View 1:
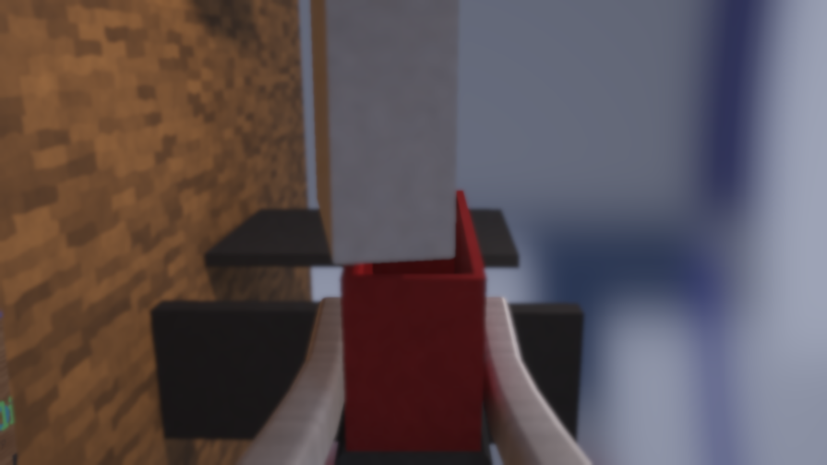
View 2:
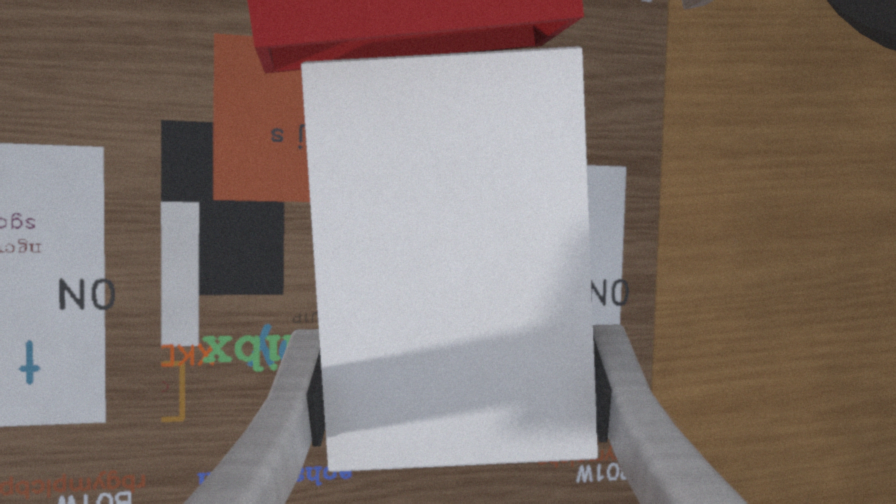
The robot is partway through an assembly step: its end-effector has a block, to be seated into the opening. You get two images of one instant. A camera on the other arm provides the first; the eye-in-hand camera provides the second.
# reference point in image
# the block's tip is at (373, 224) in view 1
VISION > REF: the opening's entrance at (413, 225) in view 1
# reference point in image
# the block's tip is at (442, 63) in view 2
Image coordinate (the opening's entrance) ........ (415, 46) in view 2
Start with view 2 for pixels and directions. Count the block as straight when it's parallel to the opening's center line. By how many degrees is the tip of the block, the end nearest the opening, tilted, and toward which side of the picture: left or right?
4° to the right

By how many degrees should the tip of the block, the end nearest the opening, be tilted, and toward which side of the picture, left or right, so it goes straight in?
4° to the left

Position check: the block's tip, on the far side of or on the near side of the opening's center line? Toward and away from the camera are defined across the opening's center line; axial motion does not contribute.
Far side

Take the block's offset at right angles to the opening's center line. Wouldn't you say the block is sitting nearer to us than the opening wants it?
No

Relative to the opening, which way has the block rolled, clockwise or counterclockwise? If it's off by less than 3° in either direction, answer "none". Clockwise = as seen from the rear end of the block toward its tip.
Counterclockwise

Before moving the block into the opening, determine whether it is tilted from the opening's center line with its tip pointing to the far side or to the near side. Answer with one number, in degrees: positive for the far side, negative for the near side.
+1

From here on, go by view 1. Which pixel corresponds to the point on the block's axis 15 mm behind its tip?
(372, 114)

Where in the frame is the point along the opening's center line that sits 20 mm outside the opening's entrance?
(413, 85)

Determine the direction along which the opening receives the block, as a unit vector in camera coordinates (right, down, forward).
[0.00, 0.95, 0.32]

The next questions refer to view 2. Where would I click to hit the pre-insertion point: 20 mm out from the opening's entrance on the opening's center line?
(435, 200)

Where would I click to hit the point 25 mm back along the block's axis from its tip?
(451, 244)

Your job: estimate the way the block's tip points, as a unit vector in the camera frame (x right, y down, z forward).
[-0.05, -1.00, -0.07]

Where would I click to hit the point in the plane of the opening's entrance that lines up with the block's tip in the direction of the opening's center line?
(440, 52)

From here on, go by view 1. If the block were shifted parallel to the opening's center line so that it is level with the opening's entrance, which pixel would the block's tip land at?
(374, 235)

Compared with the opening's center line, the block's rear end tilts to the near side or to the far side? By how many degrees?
4° to the far side

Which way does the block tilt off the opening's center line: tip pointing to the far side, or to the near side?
Near side

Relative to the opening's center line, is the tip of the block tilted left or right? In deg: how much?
0°

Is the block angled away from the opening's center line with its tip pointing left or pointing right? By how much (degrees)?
0°

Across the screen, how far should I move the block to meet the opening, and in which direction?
5.6 mm to the right

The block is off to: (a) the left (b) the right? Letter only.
a
